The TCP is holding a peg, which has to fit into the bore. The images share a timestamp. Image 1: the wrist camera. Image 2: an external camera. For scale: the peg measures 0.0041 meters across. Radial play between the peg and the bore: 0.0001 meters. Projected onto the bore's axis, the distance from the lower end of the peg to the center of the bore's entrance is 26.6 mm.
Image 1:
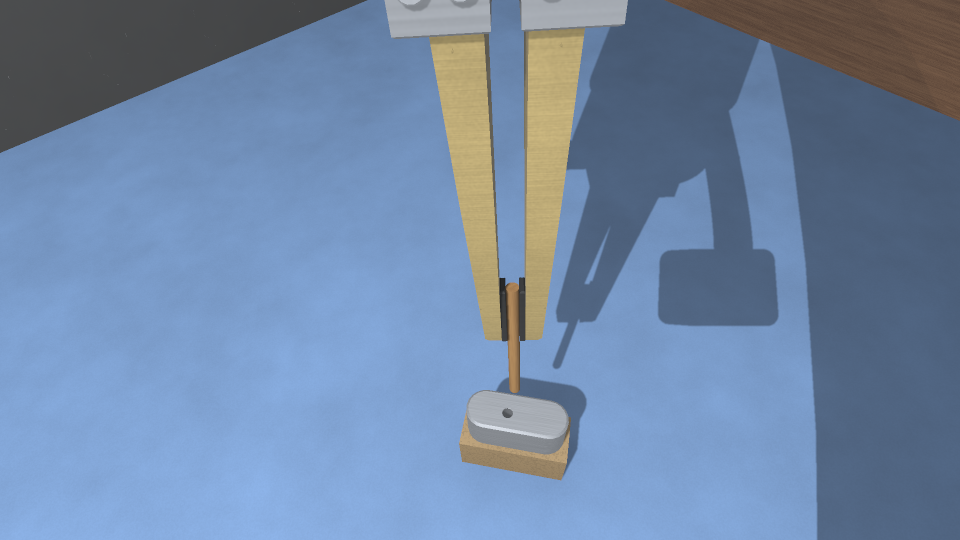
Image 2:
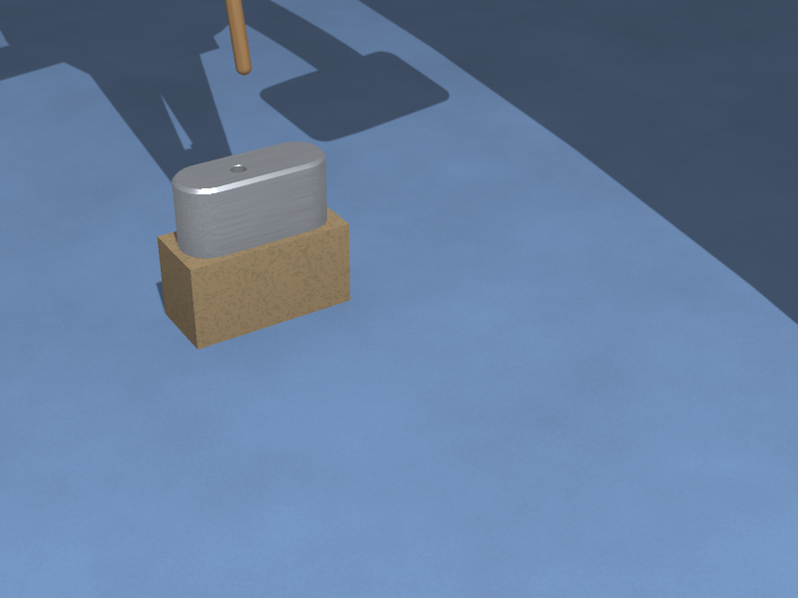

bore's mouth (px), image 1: (507, 412)
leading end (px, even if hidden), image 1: (514, 390)
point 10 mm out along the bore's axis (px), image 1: (507, 403)
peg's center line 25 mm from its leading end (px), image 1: (513, 351)
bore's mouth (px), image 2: (238, 168)
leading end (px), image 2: (244, 74)
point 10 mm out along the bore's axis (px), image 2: (236, 134)
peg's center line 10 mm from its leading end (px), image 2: (238, 36)
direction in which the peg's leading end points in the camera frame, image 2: [0.10, 0.88, 0.47]
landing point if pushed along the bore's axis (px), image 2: (250, 169)
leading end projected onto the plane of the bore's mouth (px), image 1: (513, 418)
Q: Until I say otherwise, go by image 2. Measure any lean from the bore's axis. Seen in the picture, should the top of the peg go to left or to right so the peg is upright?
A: right
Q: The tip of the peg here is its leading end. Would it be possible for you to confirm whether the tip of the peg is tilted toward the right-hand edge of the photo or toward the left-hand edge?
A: It is tilted toward the right-hand edge.
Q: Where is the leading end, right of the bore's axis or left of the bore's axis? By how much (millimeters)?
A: 3 mm right
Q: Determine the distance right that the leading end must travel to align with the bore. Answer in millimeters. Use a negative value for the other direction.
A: -3
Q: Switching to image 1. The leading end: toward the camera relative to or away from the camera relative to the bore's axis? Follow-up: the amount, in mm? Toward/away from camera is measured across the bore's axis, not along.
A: 2 mm toward
